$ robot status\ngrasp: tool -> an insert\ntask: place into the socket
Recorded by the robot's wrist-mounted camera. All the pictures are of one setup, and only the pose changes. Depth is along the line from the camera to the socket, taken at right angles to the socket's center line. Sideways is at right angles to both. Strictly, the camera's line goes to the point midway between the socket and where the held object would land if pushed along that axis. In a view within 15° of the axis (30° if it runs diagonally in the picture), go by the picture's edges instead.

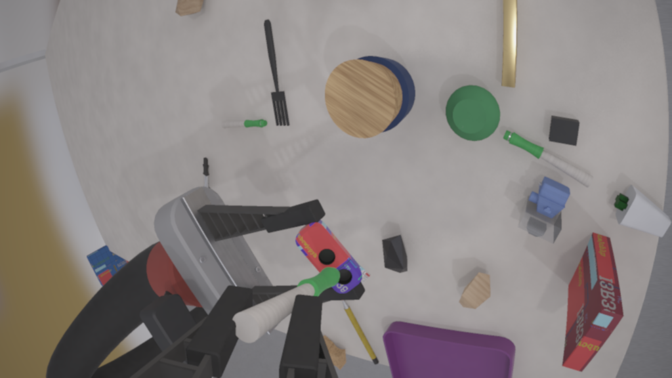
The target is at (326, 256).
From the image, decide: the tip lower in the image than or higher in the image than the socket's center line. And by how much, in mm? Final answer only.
Lower, 8.4 mm

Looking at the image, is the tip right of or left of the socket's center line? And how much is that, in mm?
Right, 3.4 mm

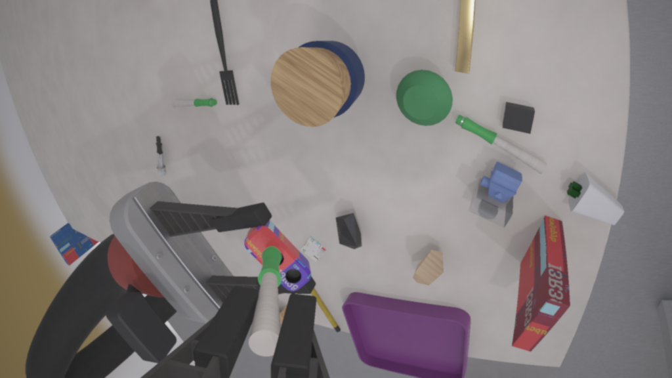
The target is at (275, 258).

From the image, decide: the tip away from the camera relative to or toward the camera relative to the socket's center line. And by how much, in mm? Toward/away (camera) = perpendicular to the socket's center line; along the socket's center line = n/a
Toward, 4.3 mm

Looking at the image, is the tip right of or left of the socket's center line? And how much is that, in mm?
Left, 2.2 mm

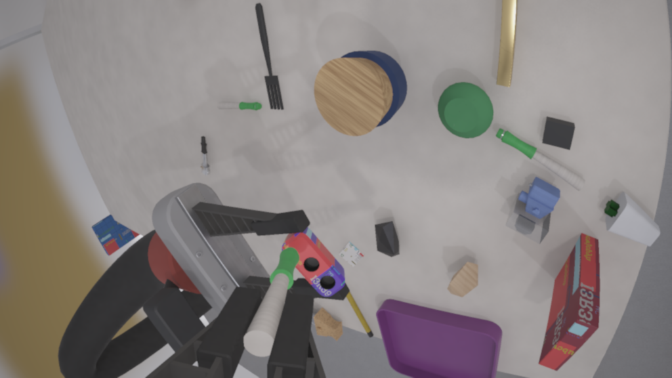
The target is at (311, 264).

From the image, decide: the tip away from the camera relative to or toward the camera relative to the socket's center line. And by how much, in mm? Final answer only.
Toward, 6.5 mm

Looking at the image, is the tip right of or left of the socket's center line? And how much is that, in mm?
Left, 11.7 mm

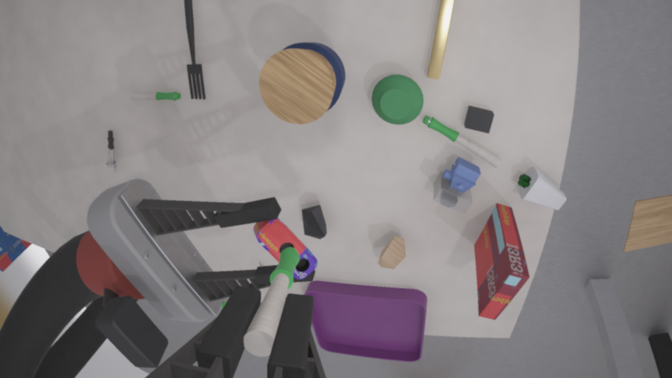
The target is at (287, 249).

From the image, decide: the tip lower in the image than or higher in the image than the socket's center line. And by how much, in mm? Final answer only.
Higher, 3.7 mm

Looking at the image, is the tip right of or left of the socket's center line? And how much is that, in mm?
Left, 1.2 mm

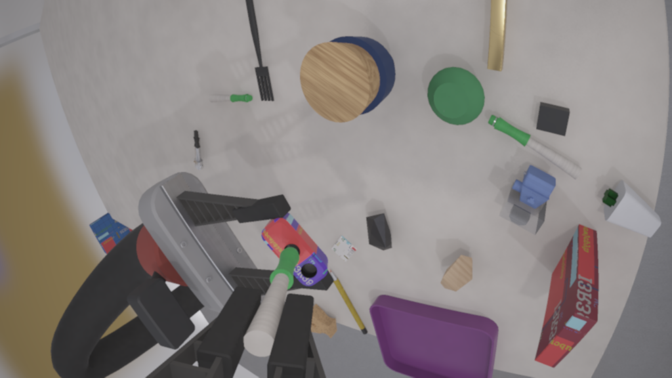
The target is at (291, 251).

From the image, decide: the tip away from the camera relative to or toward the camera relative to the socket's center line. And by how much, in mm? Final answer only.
Toward, 0.1 mm

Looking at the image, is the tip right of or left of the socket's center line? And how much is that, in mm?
Left, 0.1 mm

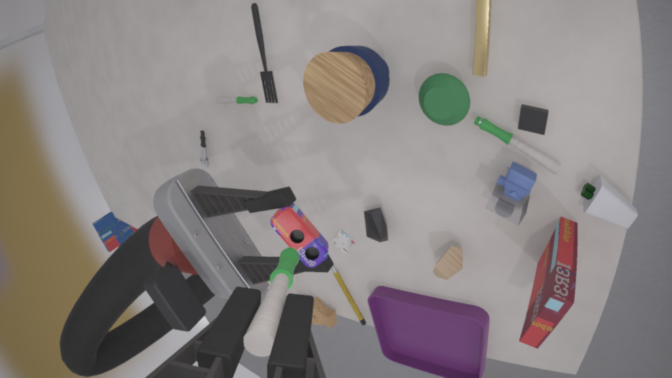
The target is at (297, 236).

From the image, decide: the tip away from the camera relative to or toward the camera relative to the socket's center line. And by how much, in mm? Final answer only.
0.0 mm

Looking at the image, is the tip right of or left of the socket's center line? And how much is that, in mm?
0.0 mm
